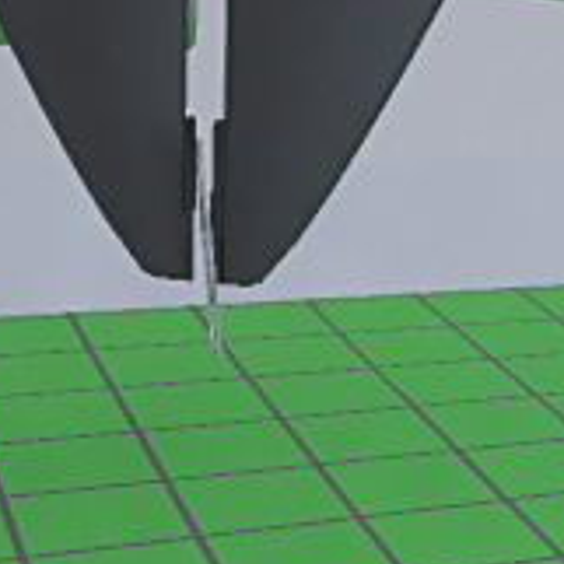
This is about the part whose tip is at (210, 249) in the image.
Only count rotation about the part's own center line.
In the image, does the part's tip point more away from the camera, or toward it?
toward
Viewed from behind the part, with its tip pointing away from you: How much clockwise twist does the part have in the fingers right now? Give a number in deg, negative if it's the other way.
6
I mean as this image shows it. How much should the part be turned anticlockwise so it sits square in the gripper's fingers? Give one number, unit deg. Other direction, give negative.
-6
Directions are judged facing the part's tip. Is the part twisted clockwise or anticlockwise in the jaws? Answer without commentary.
anticlockwise
